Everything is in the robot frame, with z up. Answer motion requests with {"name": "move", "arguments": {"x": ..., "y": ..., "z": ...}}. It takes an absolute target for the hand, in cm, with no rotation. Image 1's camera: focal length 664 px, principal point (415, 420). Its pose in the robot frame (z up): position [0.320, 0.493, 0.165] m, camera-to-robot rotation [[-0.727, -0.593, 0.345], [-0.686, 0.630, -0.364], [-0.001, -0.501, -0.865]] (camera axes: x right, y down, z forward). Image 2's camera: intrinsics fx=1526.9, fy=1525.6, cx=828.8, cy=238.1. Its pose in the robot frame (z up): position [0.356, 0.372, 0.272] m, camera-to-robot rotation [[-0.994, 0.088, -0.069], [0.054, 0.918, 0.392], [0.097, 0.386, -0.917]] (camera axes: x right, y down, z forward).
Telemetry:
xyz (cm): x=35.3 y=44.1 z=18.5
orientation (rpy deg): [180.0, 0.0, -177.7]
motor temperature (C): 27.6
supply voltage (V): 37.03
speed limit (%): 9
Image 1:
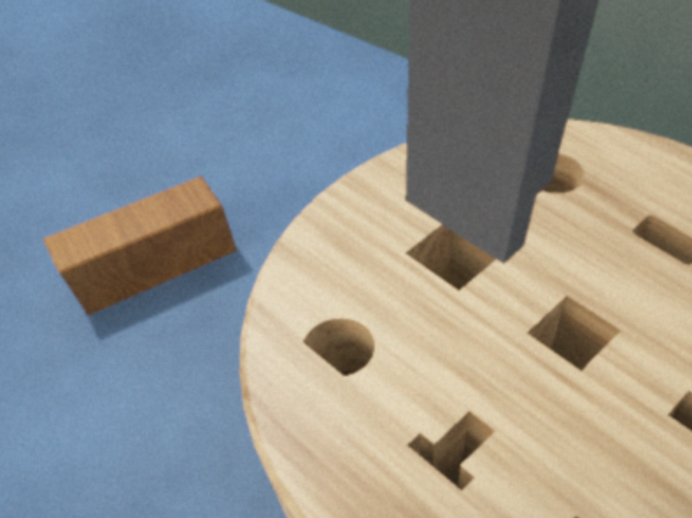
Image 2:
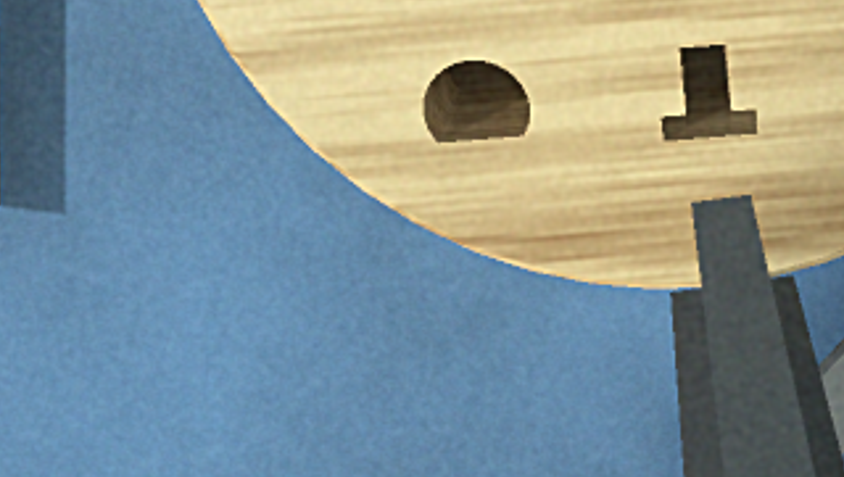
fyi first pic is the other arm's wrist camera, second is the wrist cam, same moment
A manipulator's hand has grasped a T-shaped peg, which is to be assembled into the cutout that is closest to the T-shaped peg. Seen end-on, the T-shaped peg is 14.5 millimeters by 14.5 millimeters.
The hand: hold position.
{"name": "move", "arguments": {"x": 35.3, "y": 44.1, "z": 18.5}}
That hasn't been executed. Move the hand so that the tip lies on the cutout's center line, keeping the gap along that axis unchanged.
{"name": "move", "arguments": {"x": 35.4, "y": 44.1, "z": 18.5}}
